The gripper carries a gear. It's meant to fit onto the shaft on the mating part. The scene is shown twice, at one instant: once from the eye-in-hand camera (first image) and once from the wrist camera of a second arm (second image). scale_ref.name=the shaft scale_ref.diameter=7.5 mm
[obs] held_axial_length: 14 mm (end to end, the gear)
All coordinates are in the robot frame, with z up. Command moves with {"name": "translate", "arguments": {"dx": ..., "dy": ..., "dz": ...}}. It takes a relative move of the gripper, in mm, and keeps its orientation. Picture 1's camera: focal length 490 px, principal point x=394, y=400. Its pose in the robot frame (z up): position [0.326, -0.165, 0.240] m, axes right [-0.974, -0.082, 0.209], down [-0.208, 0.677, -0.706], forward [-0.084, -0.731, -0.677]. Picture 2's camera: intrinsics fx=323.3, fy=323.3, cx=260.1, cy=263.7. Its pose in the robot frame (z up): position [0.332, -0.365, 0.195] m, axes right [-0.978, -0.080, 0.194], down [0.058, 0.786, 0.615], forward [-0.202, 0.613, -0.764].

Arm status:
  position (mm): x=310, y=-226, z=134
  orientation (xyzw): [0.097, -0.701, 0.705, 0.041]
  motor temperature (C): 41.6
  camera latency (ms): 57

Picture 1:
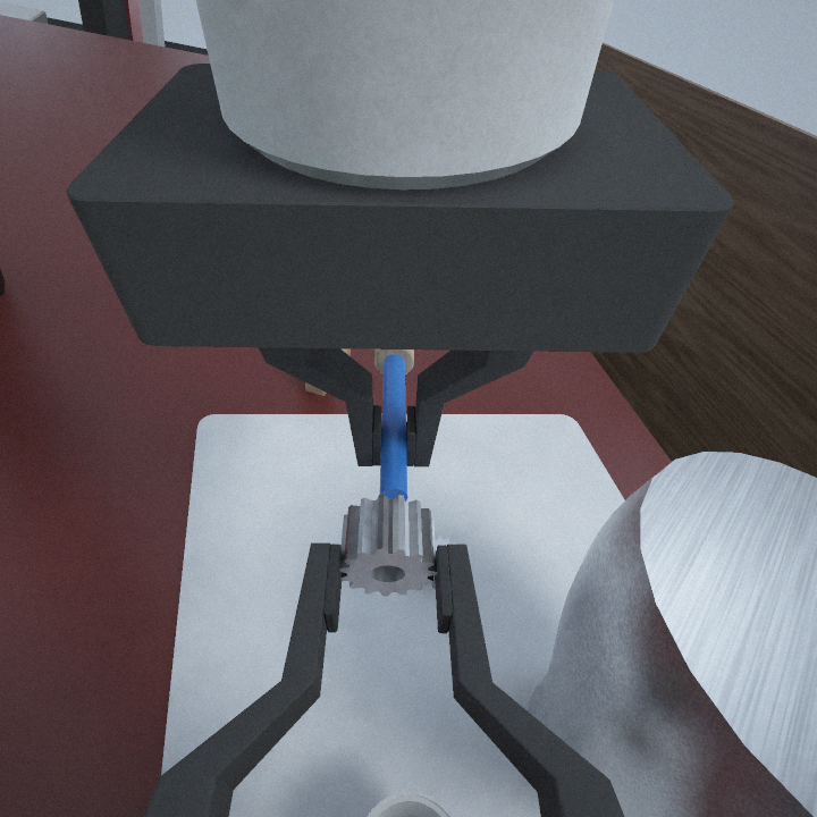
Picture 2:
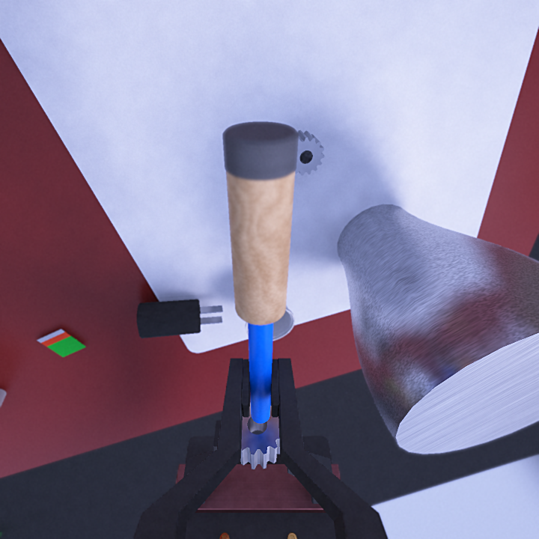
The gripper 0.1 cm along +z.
{"name": "translate", "arguments": {"dx": 0, "dy": 0, "dz": 1}}
